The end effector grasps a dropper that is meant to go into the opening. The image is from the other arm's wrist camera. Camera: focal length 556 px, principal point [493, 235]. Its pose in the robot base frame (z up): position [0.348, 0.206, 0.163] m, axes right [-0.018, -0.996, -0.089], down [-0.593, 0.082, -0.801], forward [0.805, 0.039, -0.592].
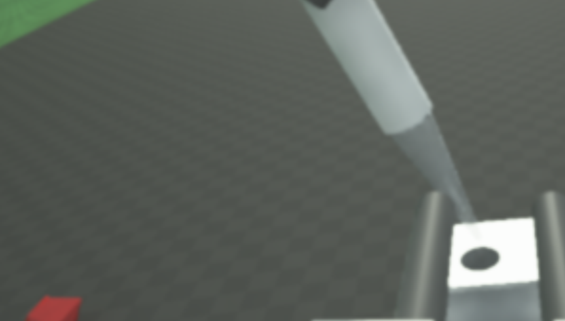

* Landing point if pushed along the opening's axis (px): [482, 264]
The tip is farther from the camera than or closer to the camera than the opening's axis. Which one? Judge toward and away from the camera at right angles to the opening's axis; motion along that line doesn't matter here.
Closer
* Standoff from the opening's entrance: 0.0092 m
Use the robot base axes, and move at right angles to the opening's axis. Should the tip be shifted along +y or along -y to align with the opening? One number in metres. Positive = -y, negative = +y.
-0.0007
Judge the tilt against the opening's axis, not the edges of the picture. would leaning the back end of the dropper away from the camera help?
no
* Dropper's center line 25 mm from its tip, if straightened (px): [468, 158]
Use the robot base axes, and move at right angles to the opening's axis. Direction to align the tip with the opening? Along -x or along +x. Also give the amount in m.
0.0027 m +x
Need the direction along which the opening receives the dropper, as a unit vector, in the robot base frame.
[0.00, 0.00, -1.00]
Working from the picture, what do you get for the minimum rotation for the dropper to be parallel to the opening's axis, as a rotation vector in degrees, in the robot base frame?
[20, -1, 0]
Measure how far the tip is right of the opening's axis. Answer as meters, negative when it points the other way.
0.0005
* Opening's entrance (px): [480, 258]
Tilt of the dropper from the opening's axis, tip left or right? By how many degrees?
20° right
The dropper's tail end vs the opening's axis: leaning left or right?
Left
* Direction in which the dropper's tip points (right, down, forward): [0.43, 0.74, 0.53]
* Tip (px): [479, 238]
